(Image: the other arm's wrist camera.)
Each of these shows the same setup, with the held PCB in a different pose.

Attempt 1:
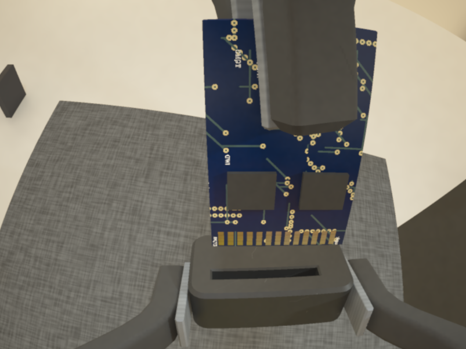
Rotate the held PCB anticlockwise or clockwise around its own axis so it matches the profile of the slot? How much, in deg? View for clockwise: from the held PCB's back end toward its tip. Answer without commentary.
anticlockwise, 2°

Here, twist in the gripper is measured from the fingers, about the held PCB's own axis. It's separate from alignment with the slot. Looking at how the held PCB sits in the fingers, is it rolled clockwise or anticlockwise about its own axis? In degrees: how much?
clockwise, 21°

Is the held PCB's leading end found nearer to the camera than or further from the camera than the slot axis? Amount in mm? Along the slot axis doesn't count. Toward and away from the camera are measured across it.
nearer, 8.3 mm

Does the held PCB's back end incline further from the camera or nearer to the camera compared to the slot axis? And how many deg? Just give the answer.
further, 3°

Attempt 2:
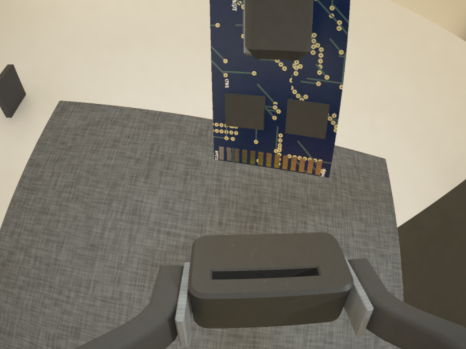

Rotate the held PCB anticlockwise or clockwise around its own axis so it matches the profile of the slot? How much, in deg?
anticlockwise, 20°

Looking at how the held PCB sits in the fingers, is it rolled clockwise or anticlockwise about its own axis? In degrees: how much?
clockwise, 20°

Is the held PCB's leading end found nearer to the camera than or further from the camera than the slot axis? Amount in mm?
further, 8.4 mm

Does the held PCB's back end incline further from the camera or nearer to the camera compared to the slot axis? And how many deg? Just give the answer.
0°

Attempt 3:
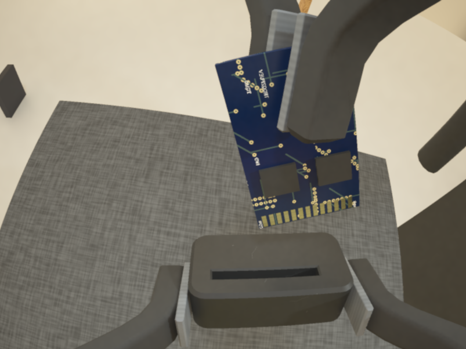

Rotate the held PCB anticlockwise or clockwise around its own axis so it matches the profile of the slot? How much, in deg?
0°

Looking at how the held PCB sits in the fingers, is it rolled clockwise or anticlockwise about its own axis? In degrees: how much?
clockwise, 23°

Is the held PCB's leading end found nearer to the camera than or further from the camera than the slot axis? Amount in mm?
further, 10.7 mm

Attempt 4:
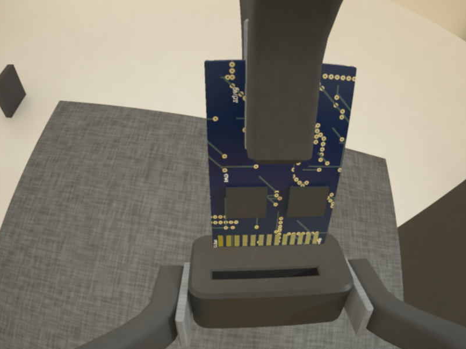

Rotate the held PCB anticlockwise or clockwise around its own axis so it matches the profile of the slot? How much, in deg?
0°

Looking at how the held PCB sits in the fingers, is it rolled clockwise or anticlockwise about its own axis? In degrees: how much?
0°

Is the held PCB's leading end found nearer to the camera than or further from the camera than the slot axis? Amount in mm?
0.0 mm

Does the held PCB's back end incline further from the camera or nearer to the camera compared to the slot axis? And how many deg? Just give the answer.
0°

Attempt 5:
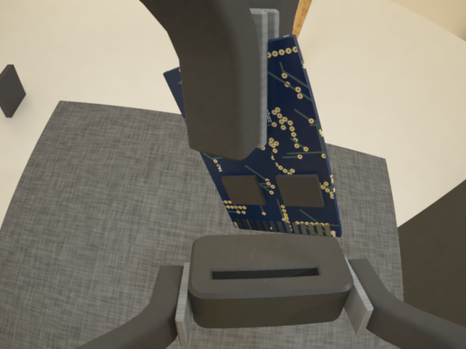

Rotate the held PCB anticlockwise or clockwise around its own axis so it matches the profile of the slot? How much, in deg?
anticlockwise, 30°

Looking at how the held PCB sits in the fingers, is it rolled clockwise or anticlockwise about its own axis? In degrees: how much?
0°

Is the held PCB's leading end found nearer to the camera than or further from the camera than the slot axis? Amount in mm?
further, 1.1 mm

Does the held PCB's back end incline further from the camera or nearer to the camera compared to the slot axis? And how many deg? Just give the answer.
nearer, 5°

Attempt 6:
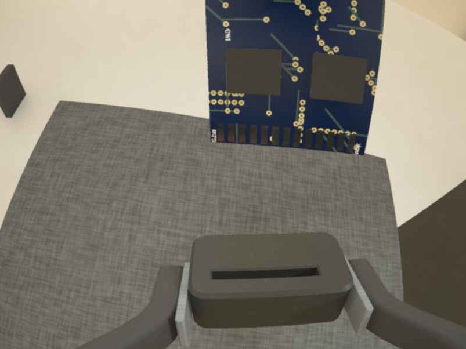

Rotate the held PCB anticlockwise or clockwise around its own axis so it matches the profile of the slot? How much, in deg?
anticlockwise, 12°

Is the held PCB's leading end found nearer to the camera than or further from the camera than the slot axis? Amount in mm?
nearer, 5.6 mm

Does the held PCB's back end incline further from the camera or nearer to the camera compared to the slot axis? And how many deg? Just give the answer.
0°

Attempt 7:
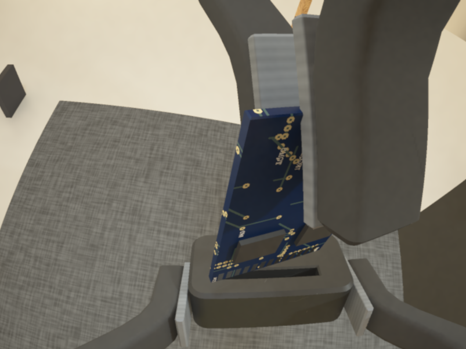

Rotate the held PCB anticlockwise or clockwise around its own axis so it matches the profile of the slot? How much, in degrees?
clockwise, 20°

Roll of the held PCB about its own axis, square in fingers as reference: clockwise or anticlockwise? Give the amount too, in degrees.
anticlockwise, 3°

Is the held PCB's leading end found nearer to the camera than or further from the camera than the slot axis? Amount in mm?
nearer, 7.4 mm

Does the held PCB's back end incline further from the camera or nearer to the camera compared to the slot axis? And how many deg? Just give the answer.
nearer, 17°

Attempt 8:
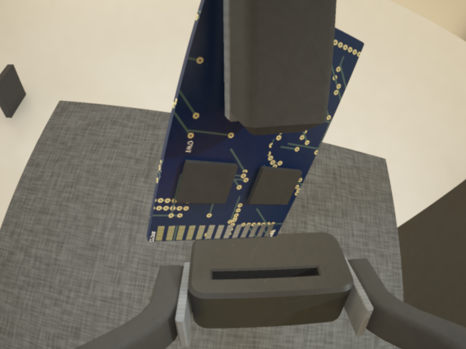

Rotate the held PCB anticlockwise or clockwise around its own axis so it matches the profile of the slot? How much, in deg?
clockwise, 21°

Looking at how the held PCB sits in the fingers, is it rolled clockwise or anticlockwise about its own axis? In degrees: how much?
anticlockwise, 8°

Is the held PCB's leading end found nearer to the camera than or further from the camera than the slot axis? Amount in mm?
nearer, 11.0 mm

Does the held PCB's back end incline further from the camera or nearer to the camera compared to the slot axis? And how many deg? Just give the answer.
further, 2°
